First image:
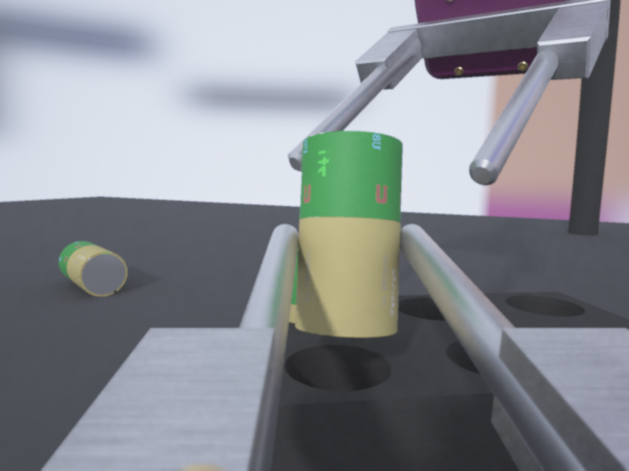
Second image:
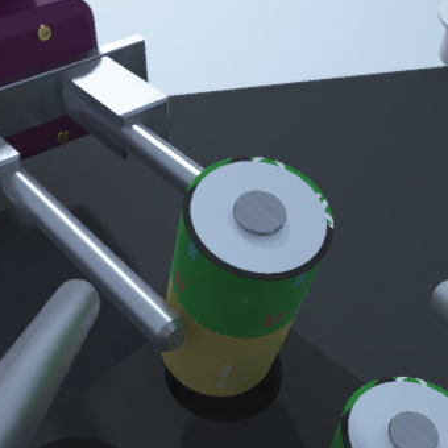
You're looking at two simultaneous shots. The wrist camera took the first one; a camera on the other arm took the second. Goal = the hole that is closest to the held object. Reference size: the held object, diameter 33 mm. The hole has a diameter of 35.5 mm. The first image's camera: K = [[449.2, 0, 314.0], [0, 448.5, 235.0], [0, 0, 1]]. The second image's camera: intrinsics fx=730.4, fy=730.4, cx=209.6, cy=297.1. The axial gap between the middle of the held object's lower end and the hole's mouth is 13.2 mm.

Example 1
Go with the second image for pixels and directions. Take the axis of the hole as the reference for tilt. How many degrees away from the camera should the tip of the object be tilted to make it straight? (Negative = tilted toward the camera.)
-9.1°
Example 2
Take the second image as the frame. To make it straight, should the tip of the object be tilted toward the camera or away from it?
The tip should be tilted 9.1° toward the camera.
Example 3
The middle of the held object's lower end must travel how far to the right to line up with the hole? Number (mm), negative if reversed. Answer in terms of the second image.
2.7
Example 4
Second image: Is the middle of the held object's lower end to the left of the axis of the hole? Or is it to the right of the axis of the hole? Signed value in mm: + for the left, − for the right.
2.7
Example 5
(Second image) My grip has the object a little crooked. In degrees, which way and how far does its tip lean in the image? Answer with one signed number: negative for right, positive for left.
6.3°
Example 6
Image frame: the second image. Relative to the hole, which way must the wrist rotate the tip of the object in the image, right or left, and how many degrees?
Right, 6.3 degrees
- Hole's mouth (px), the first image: [338, 365]
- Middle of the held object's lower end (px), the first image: [345, 329]
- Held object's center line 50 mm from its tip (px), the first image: [351, 176]
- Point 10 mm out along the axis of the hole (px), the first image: [338, 336]
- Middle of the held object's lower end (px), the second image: [217, 343]
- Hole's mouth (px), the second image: [223, 370]
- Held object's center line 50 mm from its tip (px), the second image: [249, 243]
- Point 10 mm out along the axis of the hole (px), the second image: [225, 350]
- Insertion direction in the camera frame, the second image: [-0.04, 0.65, 0.76]
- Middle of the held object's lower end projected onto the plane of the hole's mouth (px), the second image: [214, 369]
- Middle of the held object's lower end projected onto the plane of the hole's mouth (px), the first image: [344, 367]
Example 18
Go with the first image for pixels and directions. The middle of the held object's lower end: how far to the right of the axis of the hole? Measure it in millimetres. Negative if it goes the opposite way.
2.2
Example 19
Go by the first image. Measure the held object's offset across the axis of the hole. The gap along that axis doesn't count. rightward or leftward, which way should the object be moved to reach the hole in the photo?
leftward
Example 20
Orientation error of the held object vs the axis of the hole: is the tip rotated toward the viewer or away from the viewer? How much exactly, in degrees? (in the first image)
Toward, 11.0 degrees
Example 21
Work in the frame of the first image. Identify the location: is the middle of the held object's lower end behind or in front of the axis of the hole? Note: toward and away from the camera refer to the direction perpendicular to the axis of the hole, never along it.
In front
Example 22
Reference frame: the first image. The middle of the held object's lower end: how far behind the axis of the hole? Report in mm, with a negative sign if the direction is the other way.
-1.6
